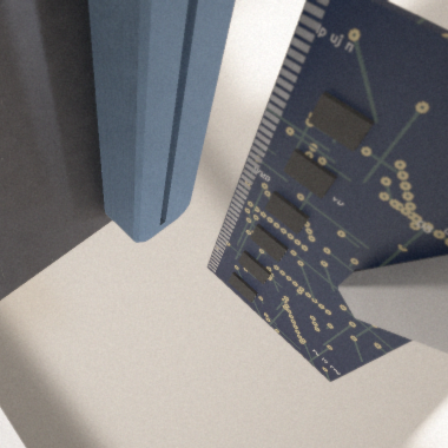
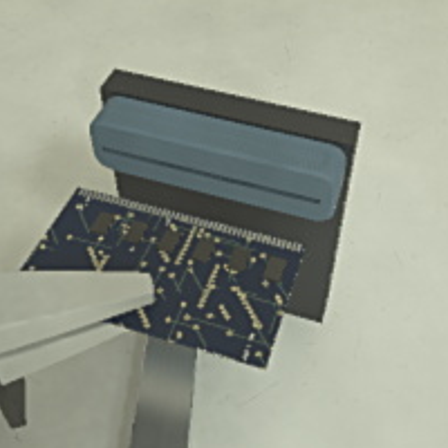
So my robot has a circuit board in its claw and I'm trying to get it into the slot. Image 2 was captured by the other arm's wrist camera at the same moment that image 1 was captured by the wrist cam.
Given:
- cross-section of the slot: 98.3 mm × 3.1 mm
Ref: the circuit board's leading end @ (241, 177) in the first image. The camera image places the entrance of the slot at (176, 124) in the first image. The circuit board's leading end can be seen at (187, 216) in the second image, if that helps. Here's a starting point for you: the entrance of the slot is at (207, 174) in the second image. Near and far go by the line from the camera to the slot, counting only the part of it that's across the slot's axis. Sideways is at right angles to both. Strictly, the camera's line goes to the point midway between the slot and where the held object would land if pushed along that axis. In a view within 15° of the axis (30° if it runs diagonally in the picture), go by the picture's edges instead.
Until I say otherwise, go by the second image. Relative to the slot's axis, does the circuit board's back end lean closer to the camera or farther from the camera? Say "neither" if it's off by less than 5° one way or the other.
neither
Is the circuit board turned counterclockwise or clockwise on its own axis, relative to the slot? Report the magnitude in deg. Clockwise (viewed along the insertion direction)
0°
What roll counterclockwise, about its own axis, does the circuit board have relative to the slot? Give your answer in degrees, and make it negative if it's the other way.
0
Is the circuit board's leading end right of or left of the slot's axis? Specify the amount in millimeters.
0.5 mm right
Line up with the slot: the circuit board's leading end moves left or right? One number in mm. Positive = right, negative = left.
-0.5
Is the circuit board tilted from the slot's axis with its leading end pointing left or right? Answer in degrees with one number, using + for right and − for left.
0
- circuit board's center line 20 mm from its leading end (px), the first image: (304, 226)
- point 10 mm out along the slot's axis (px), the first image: (202, 144)
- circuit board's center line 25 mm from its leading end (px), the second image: (163, 264)
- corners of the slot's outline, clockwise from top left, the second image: (104, 147), (317, 199), (316, 204), (105, 152)
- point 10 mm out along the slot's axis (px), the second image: (199, 191)
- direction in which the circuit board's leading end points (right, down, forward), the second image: [0.29, -0.66, 0.70]
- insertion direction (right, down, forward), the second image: [0.29, -0.66, 0.70]
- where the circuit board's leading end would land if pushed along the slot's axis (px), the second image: (208, 175)
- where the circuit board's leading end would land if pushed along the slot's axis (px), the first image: (176, 126)
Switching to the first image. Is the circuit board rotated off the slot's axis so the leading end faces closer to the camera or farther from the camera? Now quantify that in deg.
0°
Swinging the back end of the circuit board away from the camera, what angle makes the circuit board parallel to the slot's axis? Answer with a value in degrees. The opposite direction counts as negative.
0
